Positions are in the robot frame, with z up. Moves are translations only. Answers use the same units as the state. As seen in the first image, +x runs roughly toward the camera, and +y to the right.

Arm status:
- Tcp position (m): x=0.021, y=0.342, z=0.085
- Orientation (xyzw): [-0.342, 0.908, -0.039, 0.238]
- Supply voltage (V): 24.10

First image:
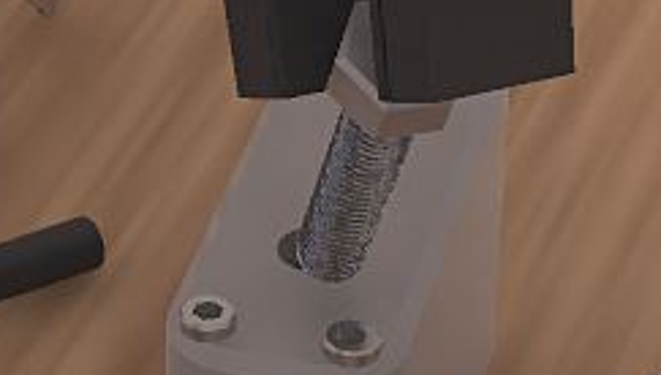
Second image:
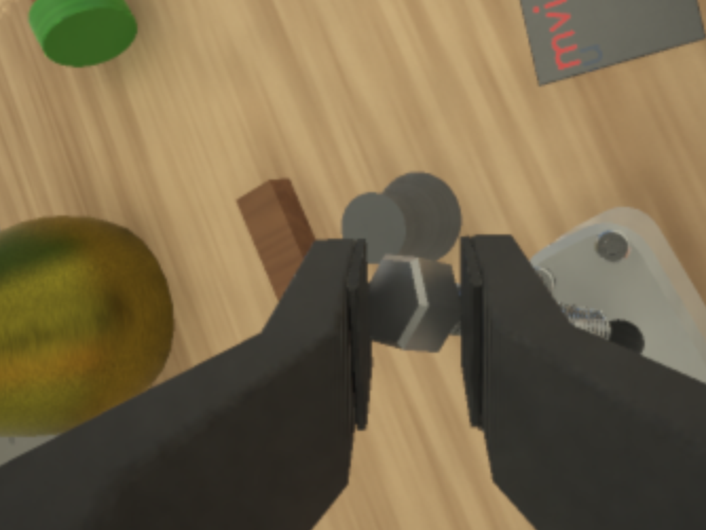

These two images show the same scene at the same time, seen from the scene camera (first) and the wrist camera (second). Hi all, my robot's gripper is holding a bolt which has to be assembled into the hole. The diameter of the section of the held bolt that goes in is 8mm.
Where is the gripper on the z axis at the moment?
0.085 m
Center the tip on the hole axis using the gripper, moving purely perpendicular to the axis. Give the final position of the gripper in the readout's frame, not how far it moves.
x=0.016, y=0.341, z=0.085
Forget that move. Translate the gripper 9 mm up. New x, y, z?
x=0.021, y=0.342, z=0.094
